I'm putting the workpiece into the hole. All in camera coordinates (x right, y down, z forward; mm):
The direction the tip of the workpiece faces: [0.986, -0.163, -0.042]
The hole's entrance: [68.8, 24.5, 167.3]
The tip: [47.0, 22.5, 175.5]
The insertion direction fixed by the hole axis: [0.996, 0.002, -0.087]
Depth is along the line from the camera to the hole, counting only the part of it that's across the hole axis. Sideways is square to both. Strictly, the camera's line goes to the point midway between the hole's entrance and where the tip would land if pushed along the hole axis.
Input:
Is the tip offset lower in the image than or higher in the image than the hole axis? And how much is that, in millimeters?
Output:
higher, 3 mm

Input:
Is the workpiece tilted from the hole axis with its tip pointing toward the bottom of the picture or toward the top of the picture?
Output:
up

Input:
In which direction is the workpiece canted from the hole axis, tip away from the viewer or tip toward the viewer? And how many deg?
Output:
away, 1 degree

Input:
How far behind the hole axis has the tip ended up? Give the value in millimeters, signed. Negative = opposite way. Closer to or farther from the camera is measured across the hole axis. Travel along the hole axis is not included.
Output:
+6
